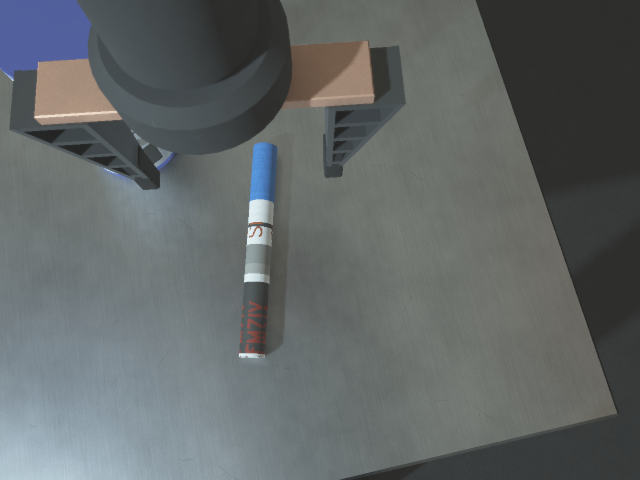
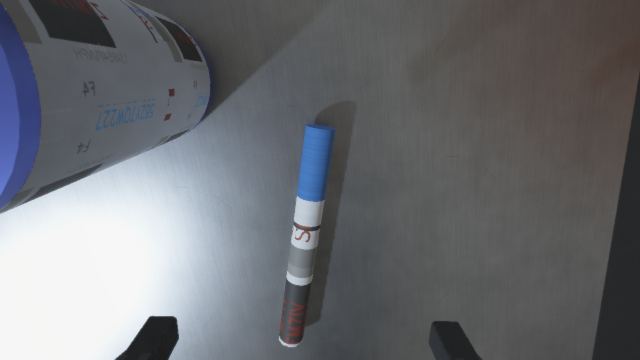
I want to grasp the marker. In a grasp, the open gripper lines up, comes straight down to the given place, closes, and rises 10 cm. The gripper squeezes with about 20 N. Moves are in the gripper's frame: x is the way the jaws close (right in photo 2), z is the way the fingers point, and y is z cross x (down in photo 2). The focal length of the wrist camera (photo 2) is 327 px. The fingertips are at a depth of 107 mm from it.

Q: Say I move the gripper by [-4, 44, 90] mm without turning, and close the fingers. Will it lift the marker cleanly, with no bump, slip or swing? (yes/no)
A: yes

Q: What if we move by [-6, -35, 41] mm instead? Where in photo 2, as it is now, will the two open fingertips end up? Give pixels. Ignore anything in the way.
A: [195, 184] and [394, 190]
